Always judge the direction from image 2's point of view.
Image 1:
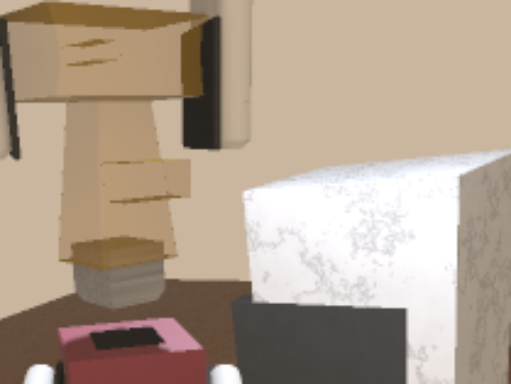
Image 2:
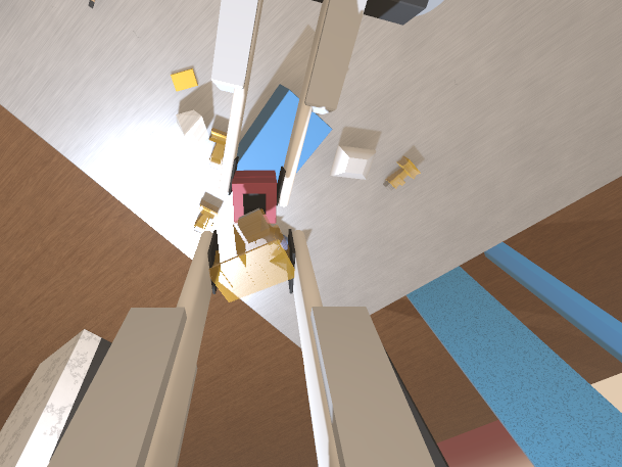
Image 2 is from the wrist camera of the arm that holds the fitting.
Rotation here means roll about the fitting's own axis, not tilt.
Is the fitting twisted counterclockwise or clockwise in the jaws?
Counterclockwise
